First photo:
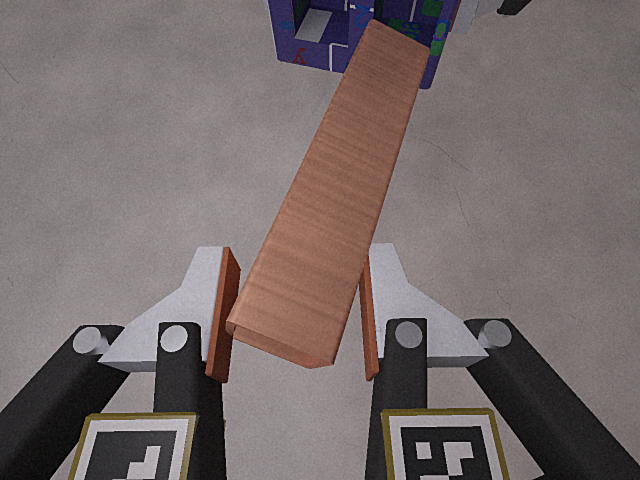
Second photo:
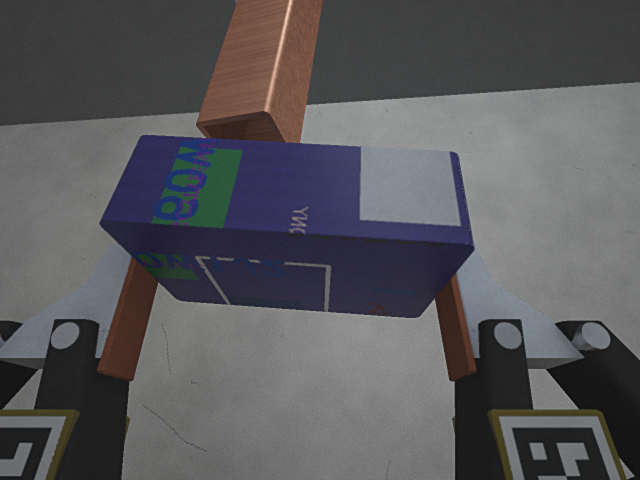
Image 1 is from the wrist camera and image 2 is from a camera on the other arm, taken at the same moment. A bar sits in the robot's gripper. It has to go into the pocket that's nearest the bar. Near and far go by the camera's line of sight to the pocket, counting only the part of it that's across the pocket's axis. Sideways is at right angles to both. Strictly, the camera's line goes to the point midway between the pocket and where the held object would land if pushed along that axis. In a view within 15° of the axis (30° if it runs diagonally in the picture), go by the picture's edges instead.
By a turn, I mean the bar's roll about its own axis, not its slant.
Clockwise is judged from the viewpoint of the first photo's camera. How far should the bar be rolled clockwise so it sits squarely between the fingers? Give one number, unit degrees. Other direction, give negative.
-17
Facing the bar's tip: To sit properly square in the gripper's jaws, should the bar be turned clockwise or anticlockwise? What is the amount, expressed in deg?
Clockwise, 17 degrees
